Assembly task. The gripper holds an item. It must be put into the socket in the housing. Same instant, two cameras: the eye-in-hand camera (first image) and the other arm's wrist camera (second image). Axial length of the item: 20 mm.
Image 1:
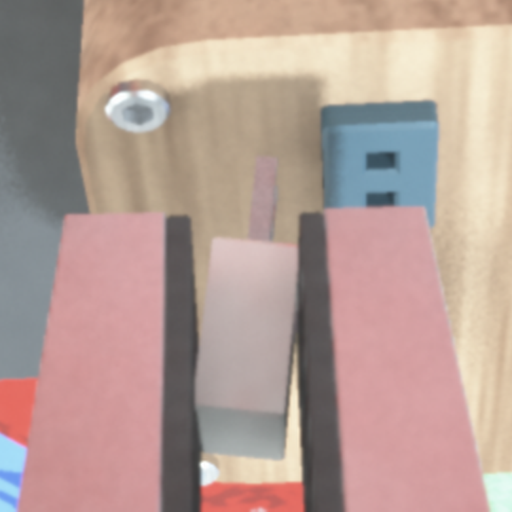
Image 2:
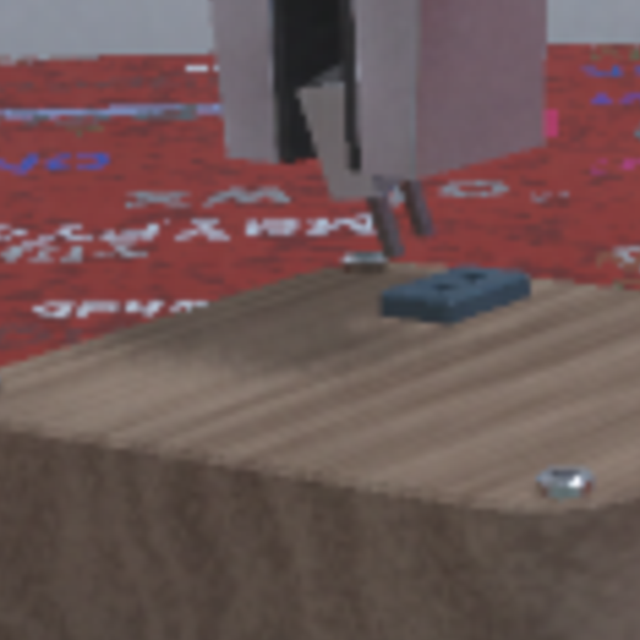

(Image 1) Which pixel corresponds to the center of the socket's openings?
(380, 183)
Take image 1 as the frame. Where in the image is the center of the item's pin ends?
(267, 175)
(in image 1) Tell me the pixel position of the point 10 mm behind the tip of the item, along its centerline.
(254, 303)
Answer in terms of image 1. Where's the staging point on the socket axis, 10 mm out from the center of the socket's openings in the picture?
(391, 294)
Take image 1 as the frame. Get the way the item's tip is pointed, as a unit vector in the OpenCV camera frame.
[0.11, -0.84, 0.53]
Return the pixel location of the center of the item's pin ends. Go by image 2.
(410, 246)
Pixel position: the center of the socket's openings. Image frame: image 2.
(454, 281)
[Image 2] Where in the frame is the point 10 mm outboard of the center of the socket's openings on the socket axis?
(451, 182)
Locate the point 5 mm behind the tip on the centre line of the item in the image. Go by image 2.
(396, 200)
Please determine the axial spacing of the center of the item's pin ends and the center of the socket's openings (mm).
1.9
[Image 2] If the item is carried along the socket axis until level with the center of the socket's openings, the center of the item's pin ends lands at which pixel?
(411, 264)
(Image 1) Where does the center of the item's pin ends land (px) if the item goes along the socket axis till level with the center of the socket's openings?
(266, 155)
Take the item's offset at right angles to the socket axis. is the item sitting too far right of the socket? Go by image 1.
no
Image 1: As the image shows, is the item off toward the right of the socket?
No
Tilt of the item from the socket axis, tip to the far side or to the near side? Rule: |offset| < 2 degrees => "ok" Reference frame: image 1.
Near side
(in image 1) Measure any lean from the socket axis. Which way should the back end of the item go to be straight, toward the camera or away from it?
Toward the camera, by 13°.
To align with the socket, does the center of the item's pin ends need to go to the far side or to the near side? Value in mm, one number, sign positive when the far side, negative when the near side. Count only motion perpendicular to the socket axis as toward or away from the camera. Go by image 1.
4.5
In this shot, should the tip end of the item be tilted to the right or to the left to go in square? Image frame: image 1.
It should be tilted to the left.
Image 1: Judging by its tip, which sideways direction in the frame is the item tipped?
Right
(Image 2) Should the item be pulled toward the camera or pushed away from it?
pulled
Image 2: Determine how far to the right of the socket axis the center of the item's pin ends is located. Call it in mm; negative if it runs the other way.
-4.3
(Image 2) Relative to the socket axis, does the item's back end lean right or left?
Left
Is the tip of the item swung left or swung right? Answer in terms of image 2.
It's swung right.
